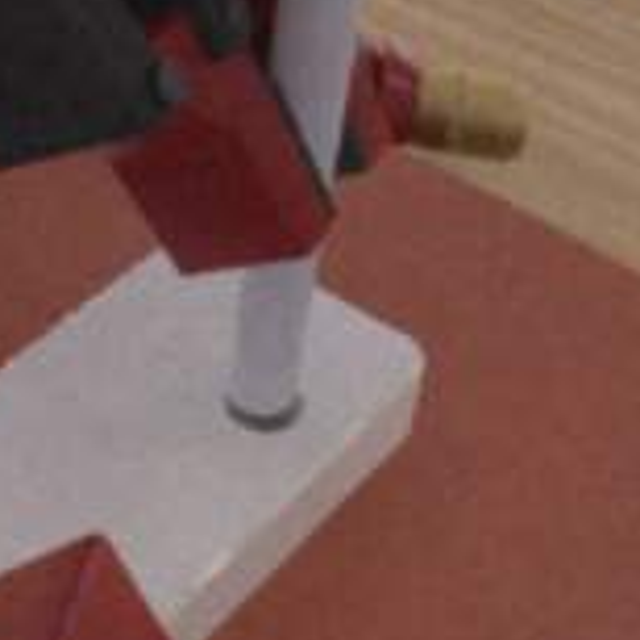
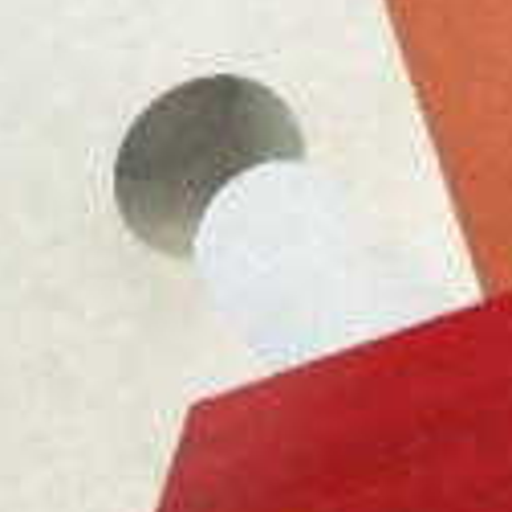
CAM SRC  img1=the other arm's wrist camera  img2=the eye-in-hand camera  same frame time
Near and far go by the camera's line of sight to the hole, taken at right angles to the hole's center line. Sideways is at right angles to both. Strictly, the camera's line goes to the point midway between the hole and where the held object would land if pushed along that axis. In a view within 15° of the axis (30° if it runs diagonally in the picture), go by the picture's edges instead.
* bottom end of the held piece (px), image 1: [261, 391]
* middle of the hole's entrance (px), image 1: [264, 403]
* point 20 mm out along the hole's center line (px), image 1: [277, 292]
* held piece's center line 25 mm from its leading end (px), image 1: [283, 247]
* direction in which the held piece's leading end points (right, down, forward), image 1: [-0.08, 0.56, 0.82]
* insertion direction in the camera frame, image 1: [-0.06, 0.57, 0.82]
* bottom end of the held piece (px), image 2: [273, 237]
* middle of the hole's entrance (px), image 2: [211, 168]
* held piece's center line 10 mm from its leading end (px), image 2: [344, 317]
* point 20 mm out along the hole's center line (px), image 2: [341, 333]
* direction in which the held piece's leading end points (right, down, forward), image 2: [-0.45, -0.28, 0.85]
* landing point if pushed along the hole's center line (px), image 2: [244, 201]
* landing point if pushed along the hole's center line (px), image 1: [257, 417]
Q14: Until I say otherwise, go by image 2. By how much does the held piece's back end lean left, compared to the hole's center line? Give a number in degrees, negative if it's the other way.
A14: -1.4
